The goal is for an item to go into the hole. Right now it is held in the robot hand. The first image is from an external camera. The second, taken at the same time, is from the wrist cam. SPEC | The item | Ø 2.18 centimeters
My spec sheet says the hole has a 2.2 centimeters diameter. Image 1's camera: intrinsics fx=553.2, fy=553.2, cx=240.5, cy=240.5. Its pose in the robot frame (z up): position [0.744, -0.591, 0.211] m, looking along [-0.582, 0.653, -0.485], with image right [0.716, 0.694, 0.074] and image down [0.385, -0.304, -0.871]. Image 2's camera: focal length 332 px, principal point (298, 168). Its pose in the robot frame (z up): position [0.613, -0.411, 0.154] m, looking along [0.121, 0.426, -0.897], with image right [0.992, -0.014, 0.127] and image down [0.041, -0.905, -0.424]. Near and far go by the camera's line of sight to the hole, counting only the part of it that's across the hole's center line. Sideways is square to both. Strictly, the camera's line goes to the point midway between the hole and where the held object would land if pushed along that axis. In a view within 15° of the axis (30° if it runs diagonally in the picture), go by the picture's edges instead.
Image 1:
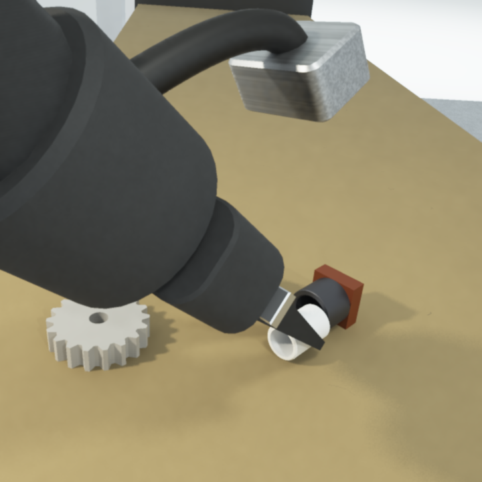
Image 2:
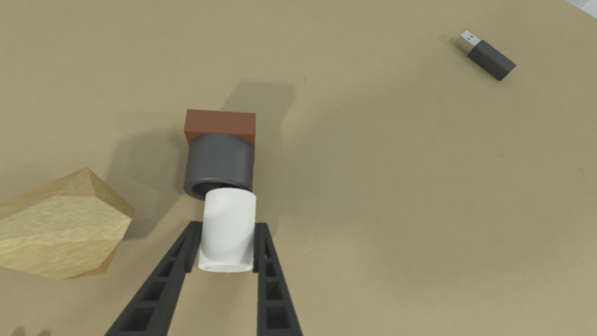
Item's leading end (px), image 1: (314, 321)
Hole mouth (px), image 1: (309, 312)
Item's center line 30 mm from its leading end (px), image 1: (282, 342)
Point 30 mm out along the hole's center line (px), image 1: (276, 333)
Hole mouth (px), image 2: (218, 192)
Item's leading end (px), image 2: (231, 197)
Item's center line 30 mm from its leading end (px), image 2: (226, 266)
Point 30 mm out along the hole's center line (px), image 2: (211, 262)
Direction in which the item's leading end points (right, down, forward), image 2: [-0.01, -0.90, 0.43]
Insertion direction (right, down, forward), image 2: [-0.01, -0.90, 0.43]
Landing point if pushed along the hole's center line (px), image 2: (231, 194)
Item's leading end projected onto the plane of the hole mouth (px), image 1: (315, 320)
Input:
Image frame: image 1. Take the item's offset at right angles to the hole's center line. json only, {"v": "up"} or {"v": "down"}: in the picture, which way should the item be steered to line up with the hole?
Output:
{"v": "up"}
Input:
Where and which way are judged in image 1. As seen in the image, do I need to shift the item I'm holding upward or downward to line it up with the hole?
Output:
upward
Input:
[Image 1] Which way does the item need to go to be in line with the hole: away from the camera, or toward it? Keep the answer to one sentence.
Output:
It needs to go away from the camera.
